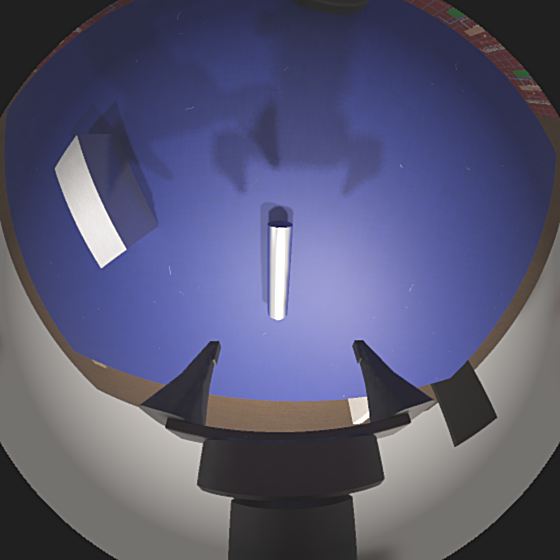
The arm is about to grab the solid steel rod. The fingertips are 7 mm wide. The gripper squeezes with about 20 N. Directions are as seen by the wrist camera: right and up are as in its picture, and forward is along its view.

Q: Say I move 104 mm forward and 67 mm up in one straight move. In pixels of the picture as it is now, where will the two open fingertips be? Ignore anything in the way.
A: (245, 257) and (321, 257)

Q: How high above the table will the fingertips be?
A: -6 mm

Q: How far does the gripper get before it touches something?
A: About 118 mm

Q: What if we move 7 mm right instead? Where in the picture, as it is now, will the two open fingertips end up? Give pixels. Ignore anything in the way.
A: (230, 344) and (362, 342)

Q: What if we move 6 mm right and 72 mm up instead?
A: (227, 232) and (361, 233)
